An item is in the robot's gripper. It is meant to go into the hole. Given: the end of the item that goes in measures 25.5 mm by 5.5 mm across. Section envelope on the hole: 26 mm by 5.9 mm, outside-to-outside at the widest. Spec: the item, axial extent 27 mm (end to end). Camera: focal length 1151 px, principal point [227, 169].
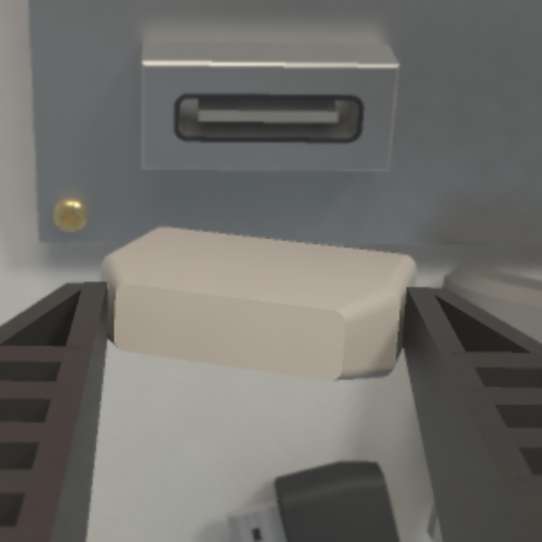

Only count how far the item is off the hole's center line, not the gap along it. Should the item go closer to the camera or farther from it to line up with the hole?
Farther
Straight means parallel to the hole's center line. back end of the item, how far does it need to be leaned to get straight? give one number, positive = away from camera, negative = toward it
+20°
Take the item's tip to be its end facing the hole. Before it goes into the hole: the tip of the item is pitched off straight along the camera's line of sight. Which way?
Away from the lens
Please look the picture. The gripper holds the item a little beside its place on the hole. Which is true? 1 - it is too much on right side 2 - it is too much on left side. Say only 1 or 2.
2
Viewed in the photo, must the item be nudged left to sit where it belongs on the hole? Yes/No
No
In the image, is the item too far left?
Yes
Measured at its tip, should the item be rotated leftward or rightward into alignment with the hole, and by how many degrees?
Leftward, 14°
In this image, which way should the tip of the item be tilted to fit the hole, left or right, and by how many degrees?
Left, 14 degrees
